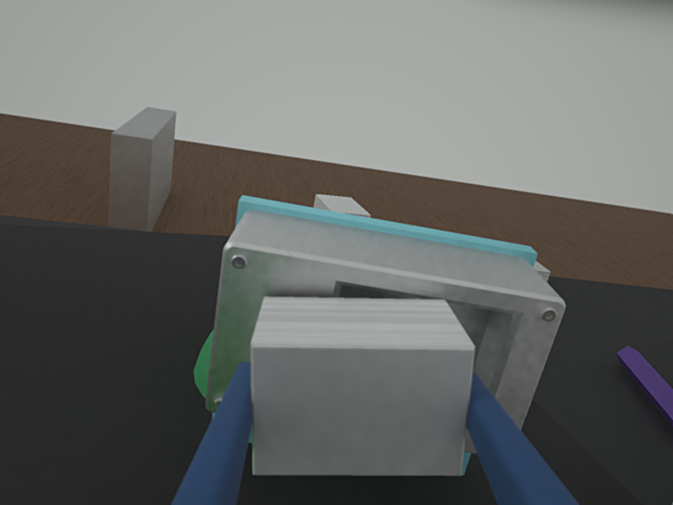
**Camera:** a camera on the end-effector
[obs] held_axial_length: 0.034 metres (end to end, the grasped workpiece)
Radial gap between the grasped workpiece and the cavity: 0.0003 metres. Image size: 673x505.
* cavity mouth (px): (415, 354)
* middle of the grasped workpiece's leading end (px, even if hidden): (352, 353)
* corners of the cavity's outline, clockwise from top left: (341, 287), (515, 317), (482, 416), (320, 390)
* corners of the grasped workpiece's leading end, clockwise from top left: (266, 298), (442, 300), (433, 405), (267, 403)
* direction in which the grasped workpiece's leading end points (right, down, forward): [-0.03, -0.27, 0.96]
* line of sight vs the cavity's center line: 32 degrees
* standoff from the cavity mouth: 3.9 mm
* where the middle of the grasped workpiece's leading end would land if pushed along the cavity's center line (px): (352, 347)

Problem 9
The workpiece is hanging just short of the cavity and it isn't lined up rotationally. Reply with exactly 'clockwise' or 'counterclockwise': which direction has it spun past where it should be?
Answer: counterclockwise

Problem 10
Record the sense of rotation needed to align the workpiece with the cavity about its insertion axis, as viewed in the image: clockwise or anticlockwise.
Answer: clockwise

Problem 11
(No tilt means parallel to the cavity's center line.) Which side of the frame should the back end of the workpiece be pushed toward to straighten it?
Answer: Left

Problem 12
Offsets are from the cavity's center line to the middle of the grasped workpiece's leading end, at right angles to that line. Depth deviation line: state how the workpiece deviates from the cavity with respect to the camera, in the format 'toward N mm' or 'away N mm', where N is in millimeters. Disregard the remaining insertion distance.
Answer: toward 6.0 mm

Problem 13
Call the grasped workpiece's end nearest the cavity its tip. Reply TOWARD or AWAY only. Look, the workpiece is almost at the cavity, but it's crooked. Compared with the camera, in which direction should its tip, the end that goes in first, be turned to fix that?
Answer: TOWARD

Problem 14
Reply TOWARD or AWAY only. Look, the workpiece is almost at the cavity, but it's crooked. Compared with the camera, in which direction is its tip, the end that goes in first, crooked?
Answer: AWAY

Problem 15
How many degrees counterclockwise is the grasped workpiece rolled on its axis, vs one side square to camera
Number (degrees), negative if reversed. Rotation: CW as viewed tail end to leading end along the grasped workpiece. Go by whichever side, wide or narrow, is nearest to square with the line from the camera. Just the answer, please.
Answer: -9
